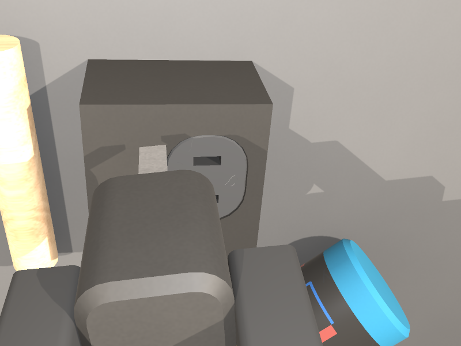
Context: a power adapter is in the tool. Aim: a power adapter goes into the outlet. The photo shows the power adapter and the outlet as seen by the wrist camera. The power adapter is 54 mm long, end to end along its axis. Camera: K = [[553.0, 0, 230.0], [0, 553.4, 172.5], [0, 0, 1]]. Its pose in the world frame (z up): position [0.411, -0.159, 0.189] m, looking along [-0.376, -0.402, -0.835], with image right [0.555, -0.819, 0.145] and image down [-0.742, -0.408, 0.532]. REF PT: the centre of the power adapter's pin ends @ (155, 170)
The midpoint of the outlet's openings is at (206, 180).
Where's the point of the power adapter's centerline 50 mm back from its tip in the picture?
(158, 322)
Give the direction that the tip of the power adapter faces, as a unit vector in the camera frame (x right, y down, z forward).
[-0.12, -0.52, 0.85]
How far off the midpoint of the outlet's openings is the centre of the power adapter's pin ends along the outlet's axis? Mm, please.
12.0 mm
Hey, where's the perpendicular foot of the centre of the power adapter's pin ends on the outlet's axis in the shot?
(211, 205)
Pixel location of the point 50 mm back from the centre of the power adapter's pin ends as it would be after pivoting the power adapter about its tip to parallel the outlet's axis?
(165, 325)
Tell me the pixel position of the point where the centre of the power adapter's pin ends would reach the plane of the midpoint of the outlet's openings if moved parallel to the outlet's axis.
(154, 146)
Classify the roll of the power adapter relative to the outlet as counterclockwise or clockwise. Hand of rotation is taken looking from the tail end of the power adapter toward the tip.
counterclockwise
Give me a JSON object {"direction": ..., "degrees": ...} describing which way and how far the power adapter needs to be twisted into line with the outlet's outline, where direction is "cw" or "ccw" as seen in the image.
{"direction": "cw", "degrees": 6}
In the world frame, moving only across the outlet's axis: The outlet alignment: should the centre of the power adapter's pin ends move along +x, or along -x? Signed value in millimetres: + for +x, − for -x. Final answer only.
-2.4
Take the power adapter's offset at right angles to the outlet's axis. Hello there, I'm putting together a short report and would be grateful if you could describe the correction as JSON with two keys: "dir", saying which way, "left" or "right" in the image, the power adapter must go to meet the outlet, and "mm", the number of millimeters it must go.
{"dir": "right", "mm": 12.6}
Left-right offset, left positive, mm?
12.6 mm
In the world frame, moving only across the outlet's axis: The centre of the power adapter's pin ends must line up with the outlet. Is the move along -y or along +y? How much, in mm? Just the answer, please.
-y, 17.9 mm
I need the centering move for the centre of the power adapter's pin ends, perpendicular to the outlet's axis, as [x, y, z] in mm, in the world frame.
[-2.4, -17.9, 0.0]
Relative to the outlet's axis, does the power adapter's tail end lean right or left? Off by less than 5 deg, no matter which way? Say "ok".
ok
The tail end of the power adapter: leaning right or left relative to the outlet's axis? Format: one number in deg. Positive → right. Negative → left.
-1
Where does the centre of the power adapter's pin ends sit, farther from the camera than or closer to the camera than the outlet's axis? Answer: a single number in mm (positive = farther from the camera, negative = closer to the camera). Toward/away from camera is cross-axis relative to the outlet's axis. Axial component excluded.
-12.9
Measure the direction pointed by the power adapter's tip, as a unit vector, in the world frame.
[0.00, -0.03, -1.00]
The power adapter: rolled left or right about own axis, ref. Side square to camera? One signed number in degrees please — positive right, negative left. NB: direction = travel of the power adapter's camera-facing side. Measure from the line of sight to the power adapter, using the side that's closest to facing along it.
-6
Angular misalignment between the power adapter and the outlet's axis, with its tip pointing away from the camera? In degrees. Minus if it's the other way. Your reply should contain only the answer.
1
